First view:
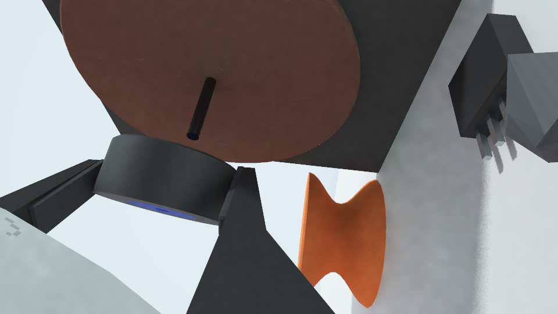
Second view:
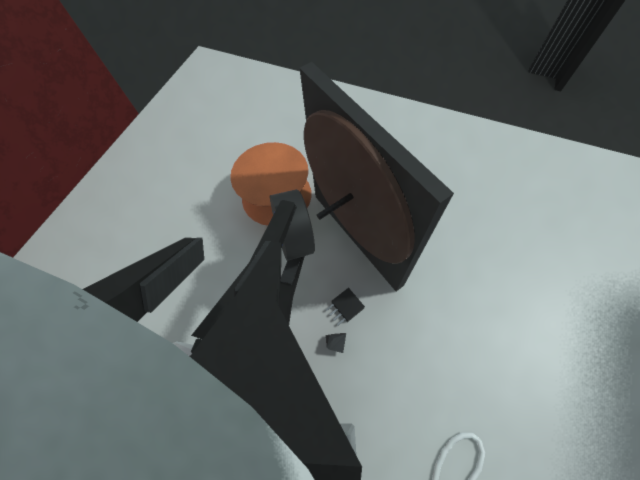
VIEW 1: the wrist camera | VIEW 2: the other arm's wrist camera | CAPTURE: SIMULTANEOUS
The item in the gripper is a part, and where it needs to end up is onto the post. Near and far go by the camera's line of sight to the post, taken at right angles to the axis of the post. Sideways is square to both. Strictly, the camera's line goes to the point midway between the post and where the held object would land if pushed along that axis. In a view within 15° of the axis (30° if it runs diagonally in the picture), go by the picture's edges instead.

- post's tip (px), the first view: [192, 136]
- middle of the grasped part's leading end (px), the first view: [178, 158]
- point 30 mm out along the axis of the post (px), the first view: [167, 211]
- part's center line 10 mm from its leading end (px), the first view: [169, 186]
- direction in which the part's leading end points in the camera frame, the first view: [0.22, -0.94, 0.27]
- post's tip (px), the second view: [318, 217]
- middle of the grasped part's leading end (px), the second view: [305, 221]
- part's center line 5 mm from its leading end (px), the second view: [298, 223]
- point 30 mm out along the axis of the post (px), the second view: [280, 241]
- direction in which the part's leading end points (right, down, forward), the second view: [0.94, -0.25, 0.22]
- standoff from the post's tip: 9.5 mm
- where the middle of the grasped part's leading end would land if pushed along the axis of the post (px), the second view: [317, 214]
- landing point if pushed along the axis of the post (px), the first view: [185, 137]

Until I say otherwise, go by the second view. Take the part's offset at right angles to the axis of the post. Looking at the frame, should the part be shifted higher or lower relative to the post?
Lower

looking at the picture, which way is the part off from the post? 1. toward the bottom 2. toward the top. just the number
2

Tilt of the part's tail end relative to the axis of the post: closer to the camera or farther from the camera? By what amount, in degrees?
2.8 degrees farther

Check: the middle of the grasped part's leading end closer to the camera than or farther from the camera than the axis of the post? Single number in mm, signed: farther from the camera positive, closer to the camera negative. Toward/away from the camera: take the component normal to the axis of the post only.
-2.0

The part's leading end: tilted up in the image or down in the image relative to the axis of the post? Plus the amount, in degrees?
18.2 degrees down

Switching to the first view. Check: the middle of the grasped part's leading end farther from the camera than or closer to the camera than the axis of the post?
farther
